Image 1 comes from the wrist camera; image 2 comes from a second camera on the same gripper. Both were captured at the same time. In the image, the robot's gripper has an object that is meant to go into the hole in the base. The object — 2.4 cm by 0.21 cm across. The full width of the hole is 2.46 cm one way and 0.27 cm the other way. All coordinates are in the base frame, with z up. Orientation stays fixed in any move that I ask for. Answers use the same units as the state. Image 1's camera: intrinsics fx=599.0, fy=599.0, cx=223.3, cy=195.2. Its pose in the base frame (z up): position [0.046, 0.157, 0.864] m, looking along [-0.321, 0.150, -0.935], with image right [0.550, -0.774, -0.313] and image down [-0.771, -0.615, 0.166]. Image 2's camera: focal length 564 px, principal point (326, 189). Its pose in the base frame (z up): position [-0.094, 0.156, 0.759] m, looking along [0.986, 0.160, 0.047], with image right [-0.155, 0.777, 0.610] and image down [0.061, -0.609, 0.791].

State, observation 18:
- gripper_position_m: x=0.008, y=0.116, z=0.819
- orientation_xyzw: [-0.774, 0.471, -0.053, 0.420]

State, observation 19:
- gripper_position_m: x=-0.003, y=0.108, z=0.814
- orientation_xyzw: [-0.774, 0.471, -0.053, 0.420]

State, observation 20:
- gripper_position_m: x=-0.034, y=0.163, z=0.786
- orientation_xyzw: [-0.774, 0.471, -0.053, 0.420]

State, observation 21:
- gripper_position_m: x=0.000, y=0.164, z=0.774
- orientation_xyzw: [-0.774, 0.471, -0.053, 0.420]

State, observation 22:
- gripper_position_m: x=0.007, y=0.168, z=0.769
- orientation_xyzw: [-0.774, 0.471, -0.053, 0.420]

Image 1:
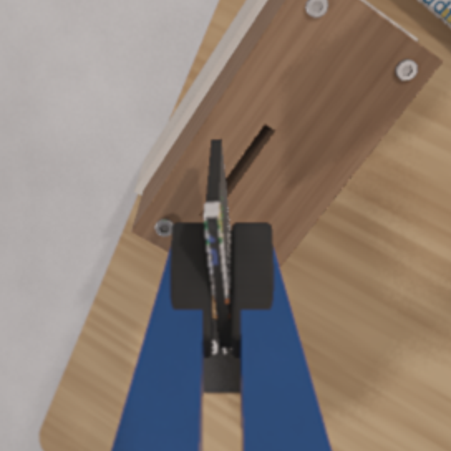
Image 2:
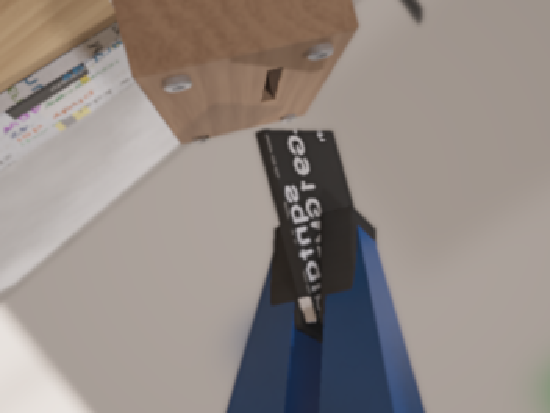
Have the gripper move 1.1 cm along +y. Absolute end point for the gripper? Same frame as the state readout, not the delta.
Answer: x=0.007, y=0.179, z=0.769
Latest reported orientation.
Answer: [-0.774, 0.471, -0.053, 0.420]
